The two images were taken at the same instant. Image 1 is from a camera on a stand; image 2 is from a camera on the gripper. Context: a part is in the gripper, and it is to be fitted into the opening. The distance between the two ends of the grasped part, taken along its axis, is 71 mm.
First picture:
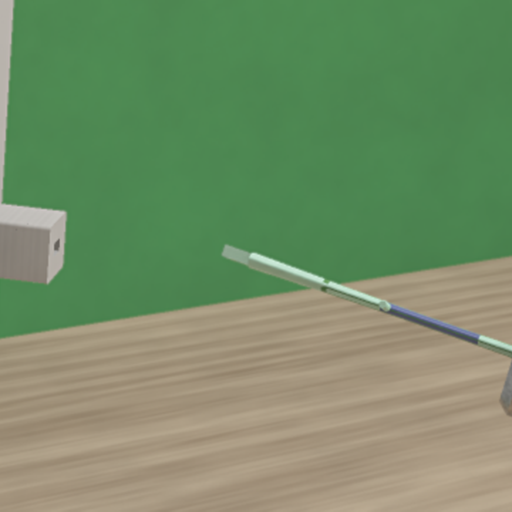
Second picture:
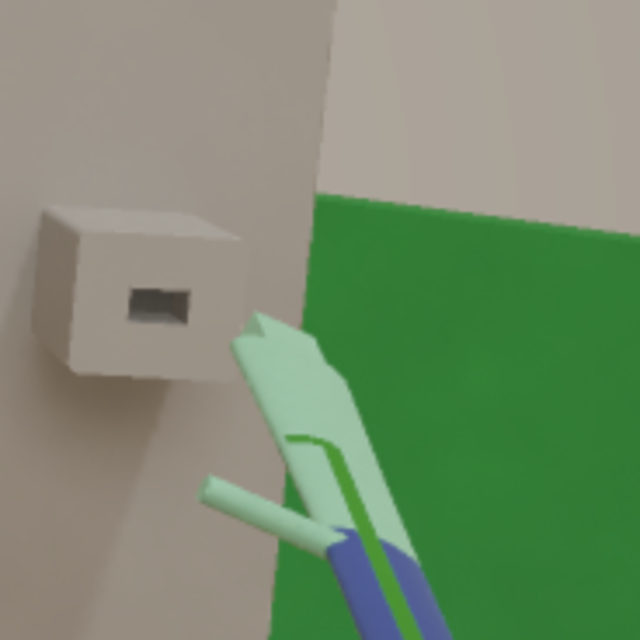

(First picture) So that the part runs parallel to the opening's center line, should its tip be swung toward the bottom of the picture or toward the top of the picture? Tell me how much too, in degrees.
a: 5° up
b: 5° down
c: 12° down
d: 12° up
c

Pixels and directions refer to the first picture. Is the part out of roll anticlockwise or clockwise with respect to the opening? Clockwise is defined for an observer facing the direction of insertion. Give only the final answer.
clockwise

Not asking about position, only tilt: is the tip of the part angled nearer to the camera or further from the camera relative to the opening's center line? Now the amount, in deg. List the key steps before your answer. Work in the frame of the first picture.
If it were straight, the part would be seen about 82° from end-on
It's seen about 79° from end-on
Its rear end leans 82 - 79 = 3° nearer to the camera, so its tip points further from the camera
Answer: 3° further

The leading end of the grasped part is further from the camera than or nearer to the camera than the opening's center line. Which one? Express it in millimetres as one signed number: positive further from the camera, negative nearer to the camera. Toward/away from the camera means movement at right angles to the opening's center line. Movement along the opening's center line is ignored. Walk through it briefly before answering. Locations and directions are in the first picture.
The first picture: tip at (225, 250), opening at (56, 247)
The second picture: tip at (275, 337), opening at (158, 306)
Let g be the gap along the axis, d the offset away from the first picture's camera, and s the offset downward in the first picture
s ≈ -2.9 mm
In the first picture it looks 28.9 mm out along the axis: 0.98 g + 0.21 d = 28.9
In the second picture it looks 6.3 mm out along the axis: 0.29 g + 0.93 d + 0.24 s = 6.3
Solving: g = 29.9 mm, d = -1.8 mm
Answer: -1.8

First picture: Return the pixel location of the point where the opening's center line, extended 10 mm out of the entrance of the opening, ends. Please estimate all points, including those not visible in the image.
(112, 254)

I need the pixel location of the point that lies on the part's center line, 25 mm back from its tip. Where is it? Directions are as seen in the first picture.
(362, 299)

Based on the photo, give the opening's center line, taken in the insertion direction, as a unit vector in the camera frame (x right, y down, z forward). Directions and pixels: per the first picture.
[-0.98, -0.10, 0.18]

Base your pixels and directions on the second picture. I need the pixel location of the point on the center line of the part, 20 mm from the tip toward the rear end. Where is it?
(337, 480)

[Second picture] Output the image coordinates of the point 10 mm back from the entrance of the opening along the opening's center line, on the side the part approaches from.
(195, 332)

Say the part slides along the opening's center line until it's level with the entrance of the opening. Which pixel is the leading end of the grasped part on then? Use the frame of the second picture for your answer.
(150, 259)

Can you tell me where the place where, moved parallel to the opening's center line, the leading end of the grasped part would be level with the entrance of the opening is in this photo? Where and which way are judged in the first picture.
(56, 230)

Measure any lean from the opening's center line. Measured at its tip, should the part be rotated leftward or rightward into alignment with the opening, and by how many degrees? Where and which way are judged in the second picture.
Leftward, 7°

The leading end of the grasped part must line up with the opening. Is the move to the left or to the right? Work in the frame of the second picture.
right
